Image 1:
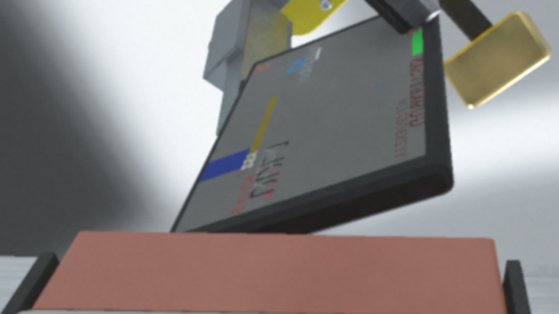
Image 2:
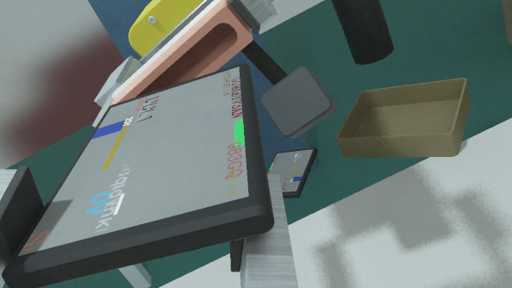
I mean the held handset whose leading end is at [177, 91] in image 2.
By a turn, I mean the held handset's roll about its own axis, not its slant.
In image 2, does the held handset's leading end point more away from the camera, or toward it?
Away

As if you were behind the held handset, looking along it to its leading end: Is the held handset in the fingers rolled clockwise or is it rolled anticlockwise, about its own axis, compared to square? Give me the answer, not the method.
Anticlockwise
